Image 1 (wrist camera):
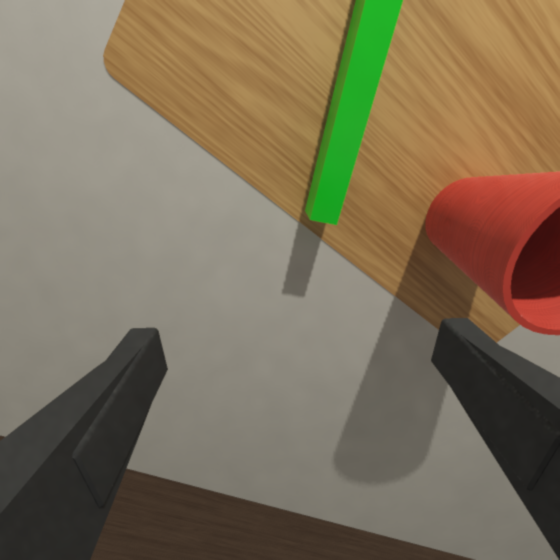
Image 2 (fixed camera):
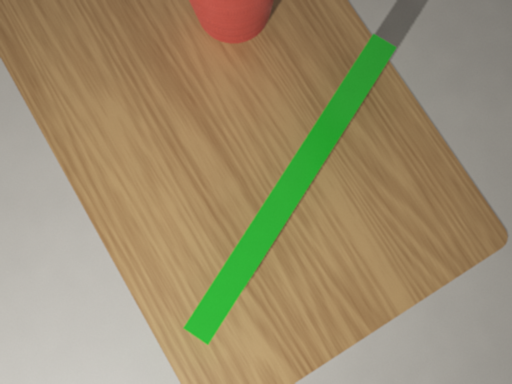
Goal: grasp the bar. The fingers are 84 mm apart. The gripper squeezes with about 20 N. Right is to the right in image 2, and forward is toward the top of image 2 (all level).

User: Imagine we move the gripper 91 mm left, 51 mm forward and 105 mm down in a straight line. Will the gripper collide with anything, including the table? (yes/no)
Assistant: yes
